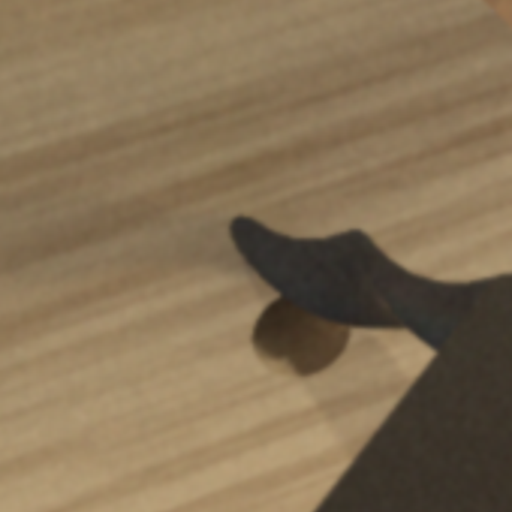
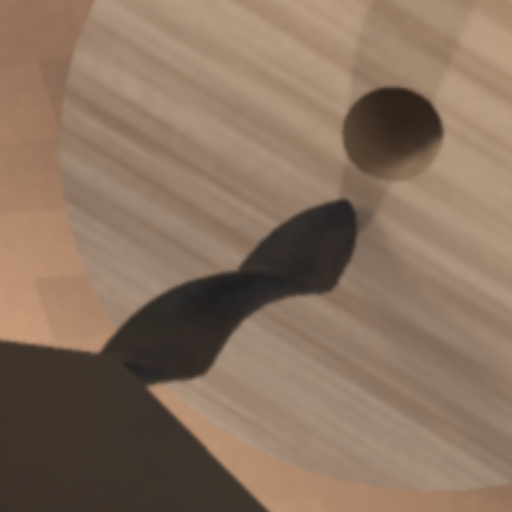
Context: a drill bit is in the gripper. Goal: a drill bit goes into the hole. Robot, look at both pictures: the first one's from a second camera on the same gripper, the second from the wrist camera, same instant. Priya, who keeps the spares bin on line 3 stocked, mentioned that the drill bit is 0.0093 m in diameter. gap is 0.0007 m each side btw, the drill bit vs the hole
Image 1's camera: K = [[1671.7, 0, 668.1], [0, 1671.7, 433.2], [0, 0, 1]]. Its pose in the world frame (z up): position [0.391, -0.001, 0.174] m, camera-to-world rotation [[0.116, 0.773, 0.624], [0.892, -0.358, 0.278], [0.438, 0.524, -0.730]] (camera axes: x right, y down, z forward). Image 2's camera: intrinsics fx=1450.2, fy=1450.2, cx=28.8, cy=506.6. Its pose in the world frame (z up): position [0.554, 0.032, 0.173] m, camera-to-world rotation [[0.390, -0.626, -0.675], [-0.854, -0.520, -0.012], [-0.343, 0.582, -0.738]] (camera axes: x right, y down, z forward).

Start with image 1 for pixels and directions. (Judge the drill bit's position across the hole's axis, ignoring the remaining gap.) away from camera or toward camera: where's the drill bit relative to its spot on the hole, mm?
toward camera, 12.4 mm

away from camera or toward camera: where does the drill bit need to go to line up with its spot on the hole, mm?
away from camera, 12.4 mm

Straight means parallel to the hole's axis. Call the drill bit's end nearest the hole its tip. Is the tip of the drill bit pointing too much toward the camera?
No

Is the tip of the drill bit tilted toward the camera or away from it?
away

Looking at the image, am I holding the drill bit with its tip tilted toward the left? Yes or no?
Yes
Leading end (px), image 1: (261, 249)
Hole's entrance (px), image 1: (302, 333)
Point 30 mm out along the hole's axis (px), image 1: (391, 488)
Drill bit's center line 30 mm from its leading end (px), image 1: (443, 306)
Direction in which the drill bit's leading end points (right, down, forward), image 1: [-0.70, -0.24, 0.67]
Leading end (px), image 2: (340, 236)
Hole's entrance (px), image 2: (392, 135)
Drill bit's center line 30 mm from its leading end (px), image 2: (175, 338)
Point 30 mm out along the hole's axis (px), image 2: (340, 262)
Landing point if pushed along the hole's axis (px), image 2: (343, 229)
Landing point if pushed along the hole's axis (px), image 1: (256, 240)
